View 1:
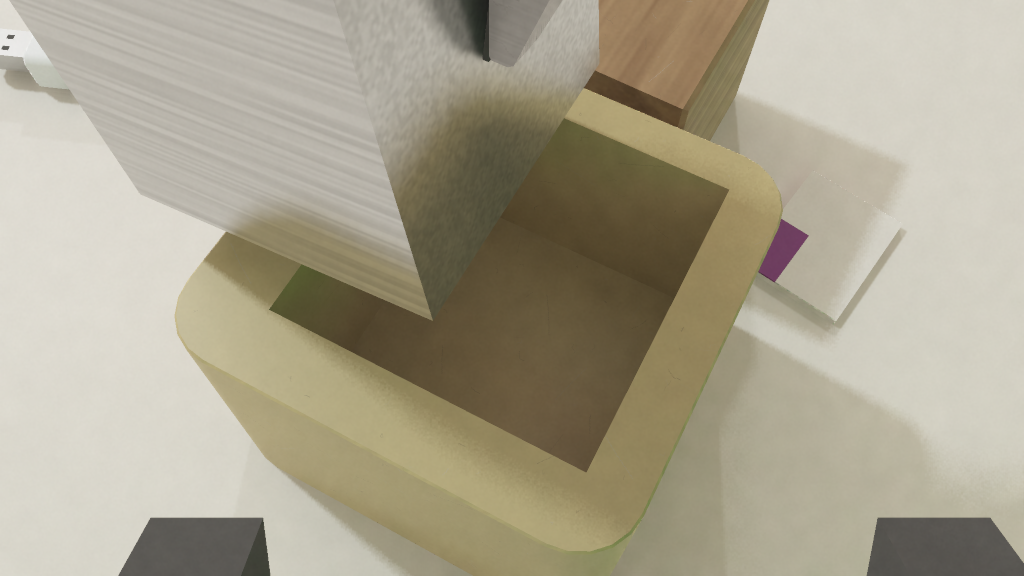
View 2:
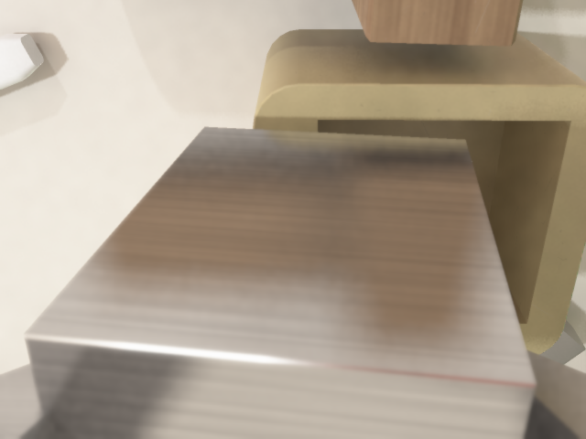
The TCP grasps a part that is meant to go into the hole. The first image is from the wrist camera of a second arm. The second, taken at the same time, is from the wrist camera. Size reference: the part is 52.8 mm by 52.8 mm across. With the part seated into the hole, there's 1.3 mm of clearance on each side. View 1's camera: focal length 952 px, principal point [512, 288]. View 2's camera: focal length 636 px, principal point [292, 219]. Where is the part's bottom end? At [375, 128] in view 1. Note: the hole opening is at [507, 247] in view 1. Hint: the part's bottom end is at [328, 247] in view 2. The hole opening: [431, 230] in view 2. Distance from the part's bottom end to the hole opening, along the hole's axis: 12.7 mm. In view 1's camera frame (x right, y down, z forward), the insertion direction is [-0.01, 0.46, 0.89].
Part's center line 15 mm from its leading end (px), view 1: [353, 58]
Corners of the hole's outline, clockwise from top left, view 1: [444, 66], [729, 189], [586, 472], [268, 309]
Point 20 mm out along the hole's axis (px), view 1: [509, 178]
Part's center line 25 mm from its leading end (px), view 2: [315, 311]
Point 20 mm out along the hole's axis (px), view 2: [447, 276]
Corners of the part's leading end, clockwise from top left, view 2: [204, 126], [465, 139], [437, 354], [217, 333]
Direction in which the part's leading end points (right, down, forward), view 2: [0.15, -0.44, 0.89]
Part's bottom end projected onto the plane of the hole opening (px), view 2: [326, 219]
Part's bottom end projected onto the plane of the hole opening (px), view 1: [383, 173]
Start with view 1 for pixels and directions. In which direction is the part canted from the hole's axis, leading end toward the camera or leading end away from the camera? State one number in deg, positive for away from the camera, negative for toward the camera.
-6
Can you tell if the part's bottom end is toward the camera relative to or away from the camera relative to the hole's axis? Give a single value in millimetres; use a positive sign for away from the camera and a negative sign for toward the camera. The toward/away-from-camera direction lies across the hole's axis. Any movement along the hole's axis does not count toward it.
16.4
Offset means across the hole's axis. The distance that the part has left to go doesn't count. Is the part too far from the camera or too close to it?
Too far from the camera, by 16.4 mm.
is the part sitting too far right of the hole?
no
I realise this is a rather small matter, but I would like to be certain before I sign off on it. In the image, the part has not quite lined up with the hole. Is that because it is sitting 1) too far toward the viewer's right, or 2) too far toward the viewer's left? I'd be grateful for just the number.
2
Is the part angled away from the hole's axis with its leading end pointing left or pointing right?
Right
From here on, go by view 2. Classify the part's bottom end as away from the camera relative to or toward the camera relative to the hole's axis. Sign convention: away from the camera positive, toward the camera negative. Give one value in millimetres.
-8.8
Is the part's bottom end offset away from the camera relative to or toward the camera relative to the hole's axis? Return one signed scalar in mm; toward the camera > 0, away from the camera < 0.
8.8
